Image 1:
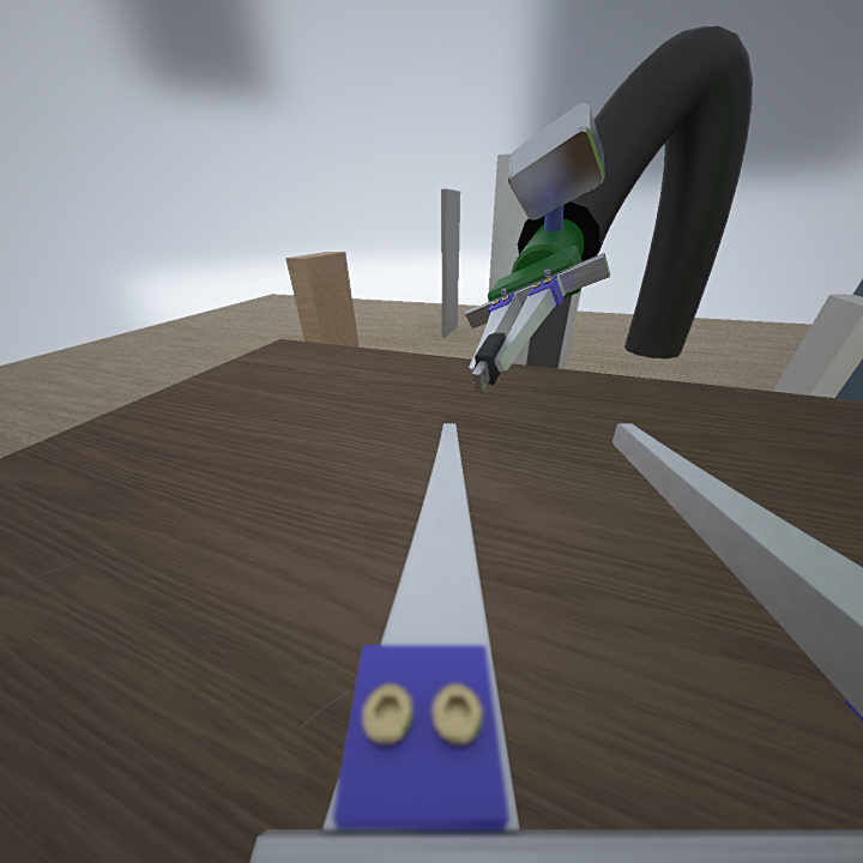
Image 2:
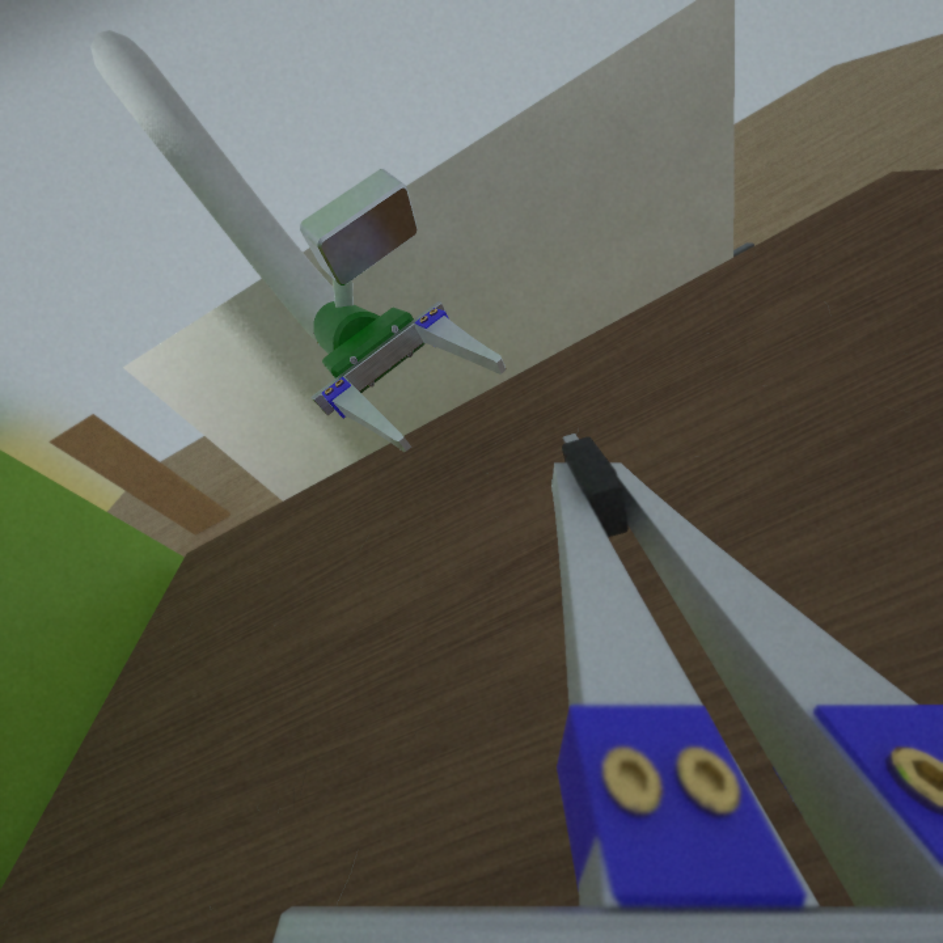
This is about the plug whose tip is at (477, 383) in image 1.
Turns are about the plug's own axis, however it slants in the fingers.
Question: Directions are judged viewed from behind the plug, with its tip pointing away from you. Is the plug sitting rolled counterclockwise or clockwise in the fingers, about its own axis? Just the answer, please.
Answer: counterclockwise
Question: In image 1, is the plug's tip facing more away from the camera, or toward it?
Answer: toward
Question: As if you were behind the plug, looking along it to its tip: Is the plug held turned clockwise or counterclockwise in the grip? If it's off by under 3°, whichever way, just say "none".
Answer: counterclockwise
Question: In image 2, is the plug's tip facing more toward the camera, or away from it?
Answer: away
